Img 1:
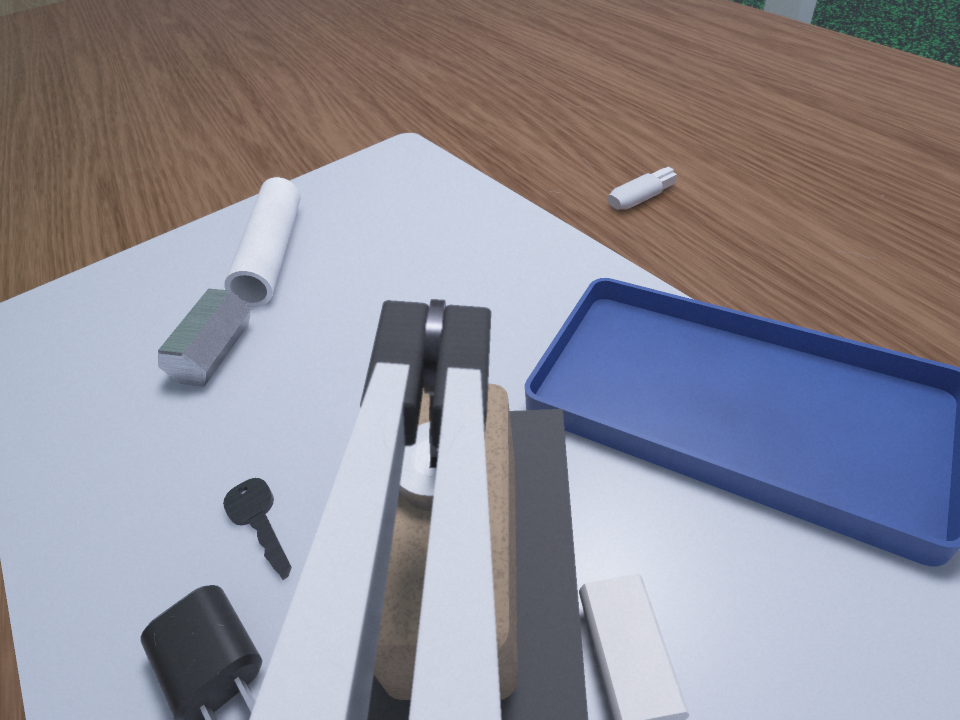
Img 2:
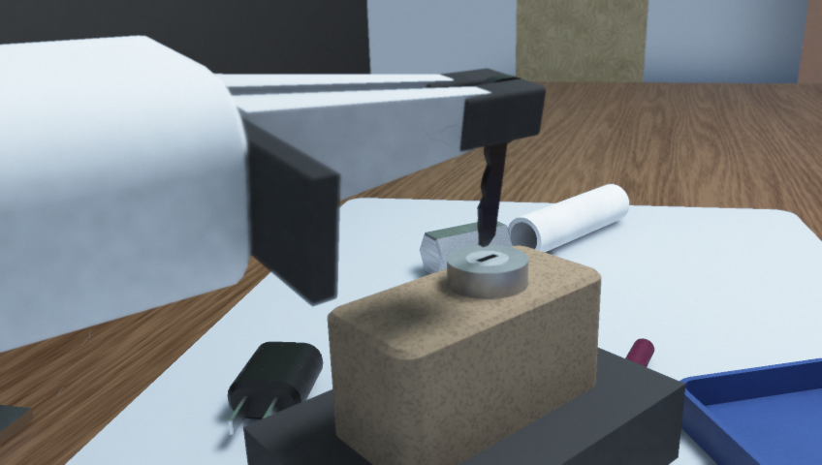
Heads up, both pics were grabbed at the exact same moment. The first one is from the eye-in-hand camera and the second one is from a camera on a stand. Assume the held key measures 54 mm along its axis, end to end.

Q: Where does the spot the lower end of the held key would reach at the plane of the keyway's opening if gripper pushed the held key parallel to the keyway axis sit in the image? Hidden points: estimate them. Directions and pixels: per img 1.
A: (436, 464)
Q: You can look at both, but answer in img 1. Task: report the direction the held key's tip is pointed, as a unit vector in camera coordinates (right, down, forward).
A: [-0.06, 0.68, 0.73]
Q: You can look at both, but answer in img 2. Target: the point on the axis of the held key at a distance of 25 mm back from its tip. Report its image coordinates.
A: (492, 171)
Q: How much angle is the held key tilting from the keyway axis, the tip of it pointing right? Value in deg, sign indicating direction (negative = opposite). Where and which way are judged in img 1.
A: -9
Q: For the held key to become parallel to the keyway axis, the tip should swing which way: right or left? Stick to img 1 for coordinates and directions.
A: right
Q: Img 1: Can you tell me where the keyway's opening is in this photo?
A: (434, 456)
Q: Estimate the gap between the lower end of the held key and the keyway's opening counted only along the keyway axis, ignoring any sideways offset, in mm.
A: 5.4
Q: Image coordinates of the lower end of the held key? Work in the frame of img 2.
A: (483, 245)
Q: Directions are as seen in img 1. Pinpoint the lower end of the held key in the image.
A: (434, 453)
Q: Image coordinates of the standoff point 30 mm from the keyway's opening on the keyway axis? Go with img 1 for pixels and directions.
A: (417, 390)
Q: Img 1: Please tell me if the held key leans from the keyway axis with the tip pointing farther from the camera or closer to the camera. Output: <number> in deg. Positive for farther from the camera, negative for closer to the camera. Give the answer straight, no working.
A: 3
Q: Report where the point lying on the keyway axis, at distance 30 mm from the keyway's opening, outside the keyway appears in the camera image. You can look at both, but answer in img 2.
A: (487, 167)
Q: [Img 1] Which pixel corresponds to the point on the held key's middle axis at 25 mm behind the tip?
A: (434, 398)
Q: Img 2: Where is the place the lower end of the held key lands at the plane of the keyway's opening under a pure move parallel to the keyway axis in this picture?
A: (483, 261)
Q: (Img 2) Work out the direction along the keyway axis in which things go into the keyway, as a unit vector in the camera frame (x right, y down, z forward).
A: [0.03, 0.95, 0.32]
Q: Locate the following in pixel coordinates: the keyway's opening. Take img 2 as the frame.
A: (487, 258)
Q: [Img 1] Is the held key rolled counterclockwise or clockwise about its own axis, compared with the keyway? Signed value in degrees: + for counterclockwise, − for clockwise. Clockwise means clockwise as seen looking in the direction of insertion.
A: -1
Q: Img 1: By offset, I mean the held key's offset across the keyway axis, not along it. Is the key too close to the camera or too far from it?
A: Too close
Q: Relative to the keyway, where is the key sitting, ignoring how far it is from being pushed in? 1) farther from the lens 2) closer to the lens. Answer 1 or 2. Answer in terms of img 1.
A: 2
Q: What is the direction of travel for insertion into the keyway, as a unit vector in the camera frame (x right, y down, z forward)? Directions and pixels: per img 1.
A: [0.10, 0.68, 0.72]
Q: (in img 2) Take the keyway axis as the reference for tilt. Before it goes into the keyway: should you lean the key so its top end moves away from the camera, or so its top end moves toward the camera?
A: away
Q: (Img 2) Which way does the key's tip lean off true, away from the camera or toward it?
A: Away
